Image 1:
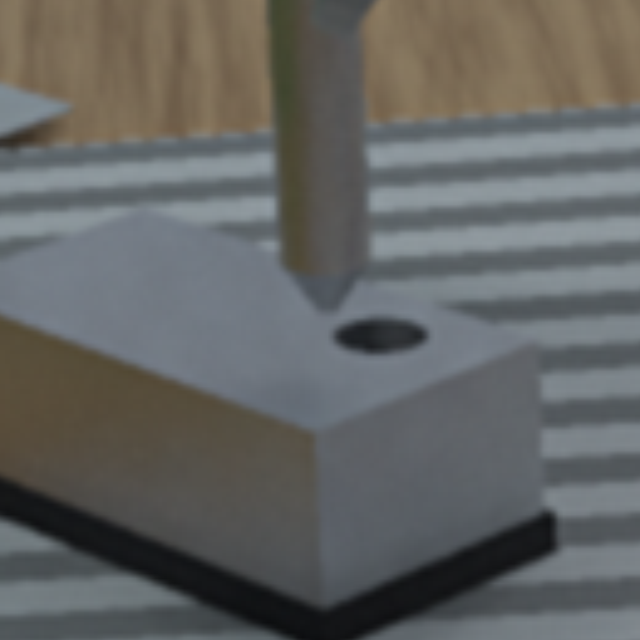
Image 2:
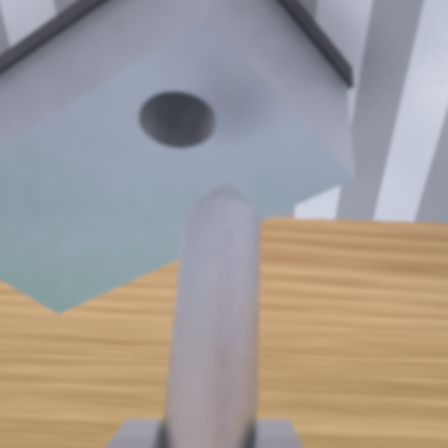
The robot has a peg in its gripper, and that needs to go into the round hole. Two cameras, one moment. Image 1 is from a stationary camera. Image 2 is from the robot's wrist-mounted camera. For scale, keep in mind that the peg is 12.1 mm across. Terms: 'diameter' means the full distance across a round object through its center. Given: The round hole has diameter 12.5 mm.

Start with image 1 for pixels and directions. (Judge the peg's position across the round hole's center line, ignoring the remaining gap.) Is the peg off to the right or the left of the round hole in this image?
The left
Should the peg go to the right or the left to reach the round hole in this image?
The right
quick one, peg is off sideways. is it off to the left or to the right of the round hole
to the left
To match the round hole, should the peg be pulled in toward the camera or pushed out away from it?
Pushed out
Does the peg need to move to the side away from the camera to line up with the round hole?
Yes
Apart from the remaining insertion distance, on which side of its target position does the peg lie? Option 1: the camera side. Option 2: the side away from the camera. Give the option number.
1
